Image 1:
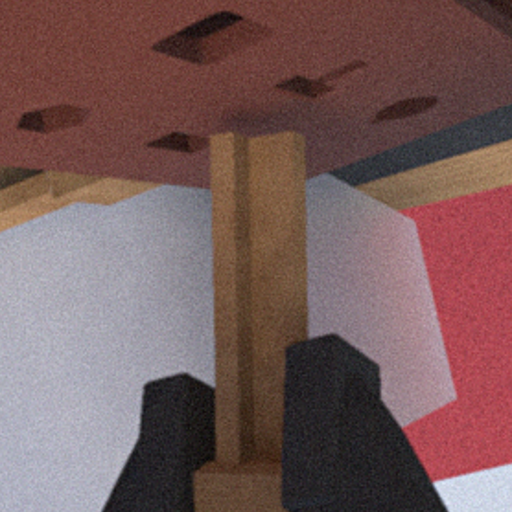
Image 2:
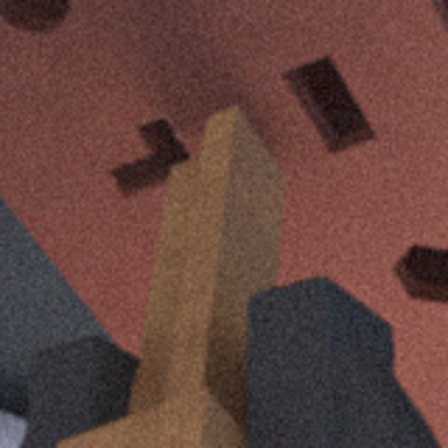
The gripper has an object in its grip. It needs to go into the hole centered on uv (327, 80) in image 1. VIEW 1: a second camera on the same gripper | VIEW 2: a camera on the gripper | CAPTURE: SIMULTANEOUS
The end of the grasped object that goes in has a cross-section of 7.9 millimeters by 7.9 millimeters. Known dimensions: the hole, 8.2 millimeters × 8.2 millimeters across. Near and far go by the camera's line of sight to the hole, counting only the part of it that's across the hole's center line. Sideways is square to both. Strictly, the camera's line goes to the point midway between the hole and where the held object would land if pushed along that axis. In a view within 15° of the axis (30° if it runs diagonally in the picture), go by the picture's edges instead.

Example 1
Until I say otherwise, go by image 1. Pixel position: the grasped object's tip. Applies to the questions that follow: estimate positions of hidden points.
(265, 139)
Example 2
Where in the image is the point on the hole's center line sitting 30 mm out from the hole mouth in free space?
(398, 379)
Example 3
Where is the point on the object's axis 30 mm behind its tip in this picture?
(270, 432)
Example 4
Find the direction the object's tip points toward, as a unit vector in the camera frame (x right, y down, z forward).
[-0.02, -1.00, 0.00]
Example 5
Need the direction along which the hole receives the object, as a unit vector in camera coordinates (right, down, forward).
[-0.23, -0.97, -0.01]
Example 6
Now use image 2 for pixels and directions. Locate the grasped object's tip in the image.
(219, 160)
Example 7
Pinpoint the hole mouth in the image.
(151, 171)
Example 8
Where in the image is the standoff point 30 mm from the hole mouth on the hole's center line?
(16, 411)
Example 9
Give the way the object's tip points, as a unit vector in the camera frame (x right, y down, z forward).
[0.02, -0.70, 0.71]
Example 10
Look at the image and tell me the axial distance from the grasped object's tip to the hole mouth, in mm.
3.0 mm
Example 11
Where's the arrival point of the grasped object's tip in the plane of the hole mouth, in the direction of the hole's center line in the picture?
(230, 140)
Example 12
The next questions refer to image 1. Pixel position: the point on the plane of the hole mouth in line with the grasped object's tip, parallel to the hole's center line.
(258, 111)
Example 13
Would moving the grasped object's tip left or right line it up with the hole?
right
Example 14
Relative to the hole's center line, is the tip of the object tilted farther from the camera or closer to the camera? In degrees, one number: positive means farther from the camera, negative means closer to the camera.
1
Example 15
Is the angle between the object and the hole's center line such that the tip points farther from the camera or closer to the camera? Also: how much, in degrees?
farther, 1 deg
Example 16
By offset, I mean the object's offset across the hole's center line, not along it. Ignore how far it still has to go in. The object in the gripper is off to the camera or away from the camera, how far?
Away from the camera, 4.3 mm.
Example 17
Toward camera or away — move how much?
4.3 mm toward the camera.
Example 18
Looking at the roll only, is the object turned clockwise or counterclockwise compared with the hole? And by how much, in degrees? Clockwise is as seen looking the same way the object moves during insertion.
clockwise, 2 deg
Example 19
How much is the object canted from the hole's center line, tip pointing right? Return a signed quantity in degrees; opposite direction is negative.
12
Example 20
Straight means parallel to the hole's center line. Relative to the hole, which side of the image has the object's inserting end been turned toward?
Right
